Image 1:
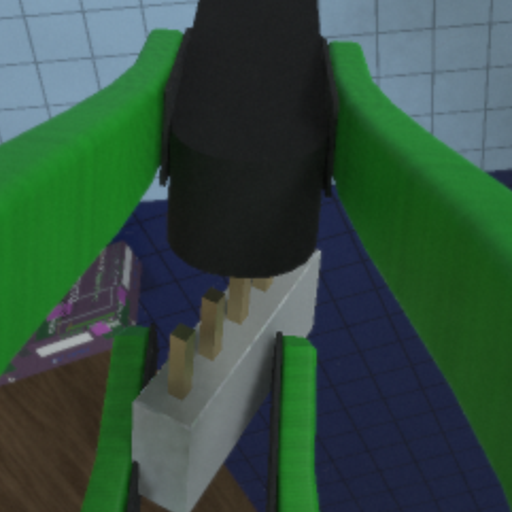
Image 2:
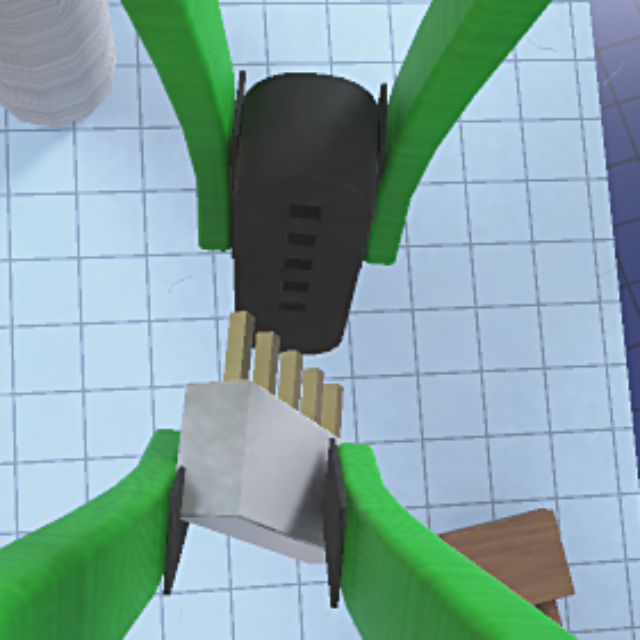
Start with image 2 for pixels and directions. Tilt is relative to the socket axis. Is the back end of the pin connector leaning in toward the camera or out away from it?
away
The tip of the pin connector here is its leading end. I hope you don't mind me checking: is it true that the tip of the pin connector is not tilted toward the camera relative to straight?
No
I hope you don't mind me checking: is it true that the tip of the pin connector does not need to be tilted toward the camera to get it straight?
Yes
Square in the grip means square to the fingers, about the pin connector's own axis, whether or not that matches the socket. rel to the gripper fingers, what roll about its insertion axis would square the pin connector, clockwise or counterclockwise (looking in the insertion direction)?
clockwise
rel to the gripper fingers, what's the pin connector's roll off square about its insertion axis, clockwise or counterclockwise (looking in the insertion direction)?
counterclockwise
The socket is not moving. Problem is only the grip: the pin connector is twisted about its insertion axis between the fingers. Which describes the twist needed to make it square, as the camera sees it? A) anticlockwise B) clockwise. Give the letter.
B
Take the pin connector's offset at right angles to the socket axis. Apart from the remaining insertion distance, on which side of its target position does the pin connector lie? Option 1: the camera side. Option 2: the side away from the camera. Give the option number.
1
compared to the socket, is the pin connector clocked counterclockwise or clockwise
counterclockwise
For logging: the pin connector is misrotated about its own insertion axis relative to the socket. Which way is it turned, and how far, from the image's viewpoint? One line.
counterclockwise 26.3 degrees
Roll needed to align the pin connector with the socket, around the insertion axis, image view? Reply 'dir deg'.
cw 26.3
